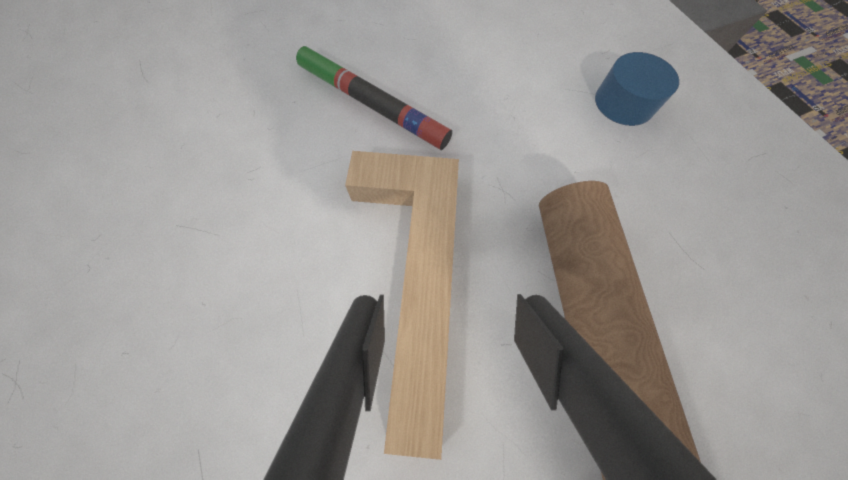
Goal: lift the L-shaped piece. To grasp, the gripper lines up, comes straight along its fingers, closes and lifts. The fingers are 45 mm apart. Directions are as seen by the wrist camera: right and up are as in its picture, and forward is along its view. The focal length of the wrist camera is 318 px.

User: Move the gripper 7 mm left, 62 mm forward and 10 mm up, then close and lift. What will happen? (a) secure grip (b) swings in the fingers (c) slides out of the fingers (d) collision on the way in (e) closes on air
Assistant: e

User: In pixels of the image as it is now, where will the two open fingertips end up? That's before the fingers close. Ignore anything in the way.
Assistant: (385, 271) and (469, 271)

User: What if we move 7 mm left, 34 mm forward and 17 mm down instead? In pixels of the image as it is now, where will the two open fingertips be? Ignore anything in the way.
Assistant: (378, 338) and (478, 337)

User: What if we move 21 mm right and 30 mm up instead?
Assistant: (445, 229) and (575, 229)

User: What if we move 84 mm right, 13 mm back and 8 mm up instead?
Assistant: (657, 303) and (804, 302)

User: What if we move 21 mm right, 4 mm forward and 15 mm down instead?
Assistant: (444, 357) and (569, 357)

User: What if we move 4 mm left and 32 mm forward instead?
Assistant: (384, 300) and (485, 300)

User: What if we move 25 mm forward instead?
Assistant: (391, 303) and (498, 303)

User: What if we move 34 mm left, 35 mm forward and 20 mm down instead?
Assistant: (320, 342) and (419, 341)

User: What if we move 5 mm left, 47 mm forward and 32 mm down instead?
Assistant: (387, 360) and (478, 360)
